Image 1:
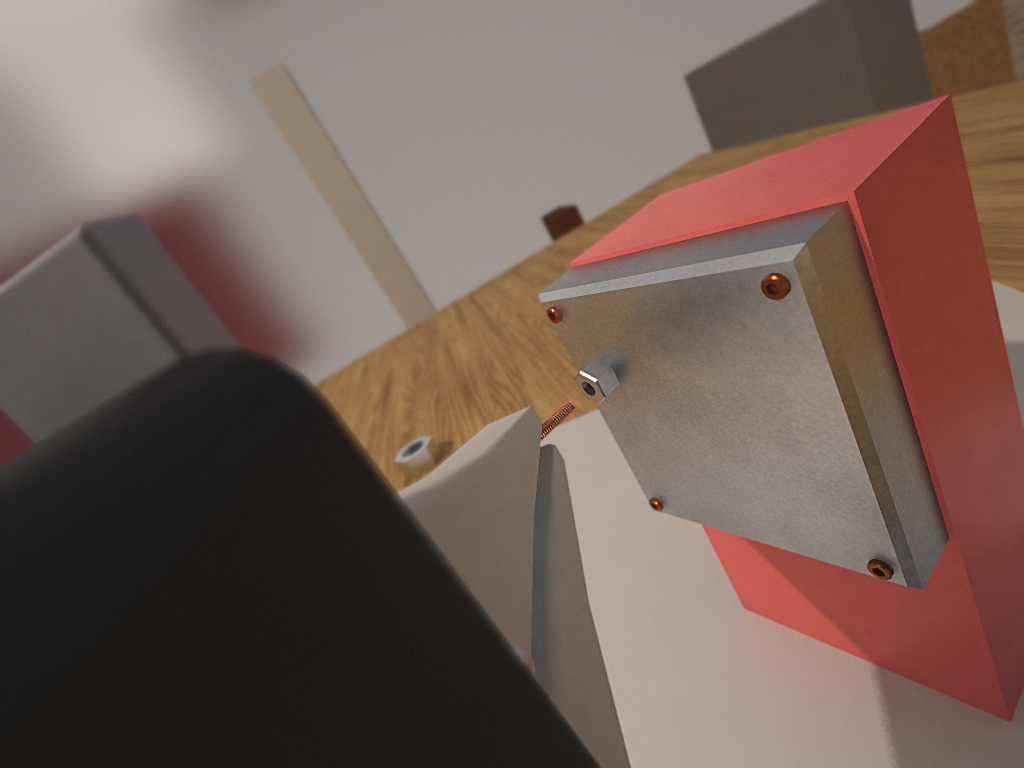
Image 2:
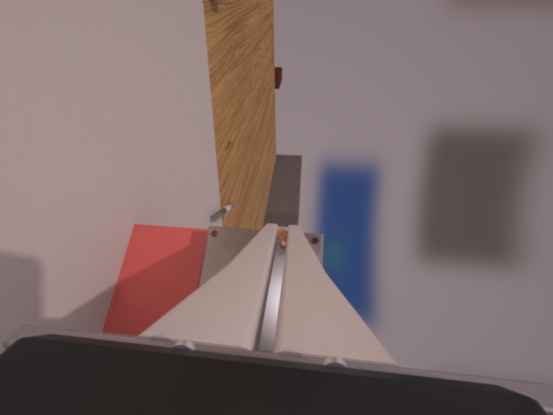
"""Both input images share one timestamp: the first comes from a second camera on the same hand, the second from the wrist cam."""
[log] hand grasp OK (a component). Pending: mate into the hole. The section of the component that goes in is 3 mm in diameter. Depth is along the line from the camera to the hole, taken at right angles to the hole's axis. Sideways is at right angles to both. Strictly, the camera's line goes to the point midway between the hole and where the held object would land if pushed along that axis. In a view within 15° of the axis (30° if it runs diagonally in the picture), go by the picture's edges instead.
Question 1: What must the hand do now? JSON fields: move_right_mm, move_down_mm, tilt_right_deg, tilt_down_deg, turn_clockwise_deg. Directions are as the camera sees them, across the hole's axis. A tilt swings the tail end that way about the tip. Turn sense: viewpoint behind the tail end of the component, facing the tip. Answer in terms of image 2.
{"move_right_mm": 0.1, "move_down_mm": 0.2, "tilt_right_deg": 0, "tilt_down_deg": 0, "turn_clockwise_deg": 0}
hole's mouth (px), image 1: [588, 389]
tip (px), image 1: [571, 404]
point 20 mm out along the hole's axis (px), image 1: [534, 439]
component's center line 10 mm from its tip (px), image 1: [544, 429]
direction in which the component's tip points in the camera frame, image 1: [0.70, -0.58, 0.42]
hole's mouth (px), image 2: [283, 245]
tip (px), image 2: [283, 243]
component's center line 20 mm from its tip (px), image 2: [282, 234]
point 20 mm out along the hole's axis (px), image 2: [282, 238]
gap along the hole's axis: 6.5 mm
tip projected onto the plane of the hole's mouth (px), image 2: [283, 245]
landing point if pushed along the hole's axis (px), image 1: [588, 389]
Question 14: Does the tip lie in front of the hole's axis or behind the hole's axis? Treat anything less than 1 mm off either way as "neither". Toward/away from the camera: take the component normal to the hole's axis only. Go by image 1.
neither
